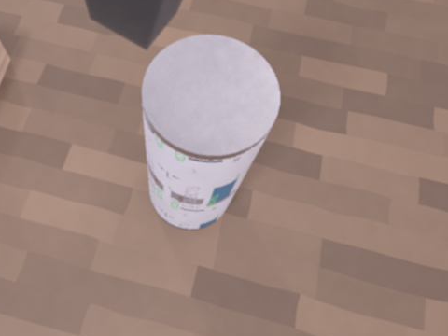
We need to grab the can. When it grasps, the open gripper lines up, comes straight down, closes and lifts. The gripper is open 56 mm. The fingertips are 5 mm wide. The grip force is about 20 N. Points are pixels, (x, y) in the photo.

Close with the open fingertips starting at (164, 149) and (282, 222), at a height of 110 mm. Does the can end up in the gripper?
No
